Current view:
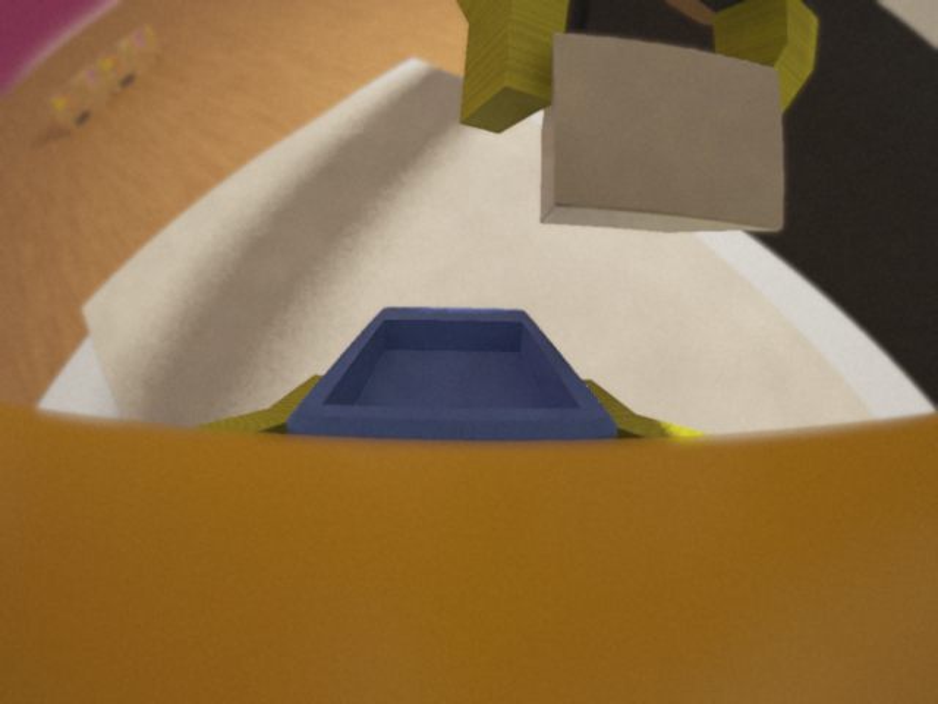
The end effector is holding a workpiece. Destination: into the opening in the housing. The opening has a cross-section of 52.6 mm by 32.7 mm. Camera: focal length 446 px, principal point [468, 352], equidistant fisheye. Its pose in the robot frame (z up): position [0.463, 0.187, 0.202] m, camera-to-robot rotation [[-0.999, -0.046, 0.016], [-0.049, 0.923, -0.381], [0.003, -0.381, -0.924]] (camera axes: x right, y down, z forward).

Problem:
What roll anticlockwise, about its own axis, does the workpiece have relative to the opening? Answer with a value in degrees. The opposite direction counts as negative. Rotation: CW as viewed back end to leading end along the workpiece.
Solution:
-9
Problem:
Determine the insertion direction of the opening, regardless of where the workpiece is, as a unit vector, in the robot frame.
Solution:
[-0.01, 0.79, -0.62]
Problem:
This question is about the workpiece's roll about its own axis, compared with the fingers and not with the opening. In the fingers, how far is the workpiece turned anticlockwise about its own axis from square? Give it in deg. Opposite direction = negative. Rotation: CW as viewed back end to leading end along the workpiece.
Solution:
-26
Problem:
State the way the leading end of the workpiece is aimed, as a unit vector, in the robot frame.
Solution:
[-0.02, 0.80, -0.60]
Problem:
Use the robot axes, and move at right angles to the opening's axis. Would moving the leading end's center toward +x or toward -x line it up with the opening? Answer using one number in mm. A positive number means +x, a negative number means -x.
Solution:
+31.3
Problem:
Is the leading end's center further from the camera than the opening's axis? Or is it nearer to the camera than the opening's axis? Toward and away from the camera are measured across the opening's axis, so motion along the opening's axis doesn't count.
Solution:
Further
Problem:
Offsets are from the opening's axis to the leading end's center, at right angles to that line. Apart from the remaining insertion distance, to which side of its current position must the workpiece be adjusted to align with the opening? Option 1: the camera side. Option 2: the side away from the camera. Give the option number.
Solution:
1
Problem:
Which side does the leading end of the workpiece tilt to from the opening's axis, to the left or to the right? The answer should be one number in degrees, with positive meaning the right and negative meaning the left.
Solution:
+1
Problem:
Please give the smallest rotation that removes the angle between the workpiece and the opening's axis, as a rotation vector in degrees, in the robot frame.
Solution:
[-2, 0, 0]
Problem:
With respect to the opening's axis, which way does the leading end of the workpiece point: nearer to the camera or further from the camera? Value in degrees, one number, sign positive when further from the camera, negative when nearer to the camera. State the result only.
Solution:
-1
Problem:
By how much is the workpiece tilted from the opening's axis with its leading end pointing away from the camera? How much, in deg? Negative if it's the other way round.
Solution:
-1
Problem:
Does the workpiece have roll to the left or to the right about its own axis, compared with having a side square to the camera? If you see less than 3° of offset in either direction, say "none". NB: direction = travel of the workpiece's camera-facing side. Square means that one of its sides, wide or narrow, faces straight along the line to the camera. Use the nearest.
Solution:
Right
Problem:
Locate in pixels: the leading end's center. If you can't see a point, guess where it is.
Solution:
[631, 223]
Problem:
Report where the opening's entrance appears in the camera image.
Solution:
[452, 350]
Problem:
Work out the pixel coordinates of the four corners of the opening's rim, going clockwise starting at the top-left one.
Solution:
[384, 319], [522, 321], [581, 408], [321, 404]
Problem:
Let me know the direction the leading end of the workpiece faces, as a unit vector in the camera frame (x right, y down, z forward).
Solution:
[-0.02, 0.97, 0.25]
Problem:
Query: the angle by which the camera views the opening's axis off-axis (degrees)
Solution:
74°
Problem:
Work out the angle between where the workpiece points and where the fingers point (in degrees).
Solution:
9°
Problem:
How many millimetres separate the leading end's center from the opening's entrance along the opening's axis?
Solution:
24.1 mm
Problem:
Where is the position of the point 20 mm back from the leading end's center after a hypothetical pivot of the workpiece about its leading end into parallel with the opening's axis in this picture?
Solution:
[633, 116]
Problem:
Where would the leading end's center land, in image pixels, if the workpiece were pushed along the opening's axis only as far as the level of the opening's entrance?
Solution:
[620, 353]
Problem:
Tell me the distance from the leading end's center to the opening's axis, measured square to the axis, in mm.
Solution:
31.3 mm
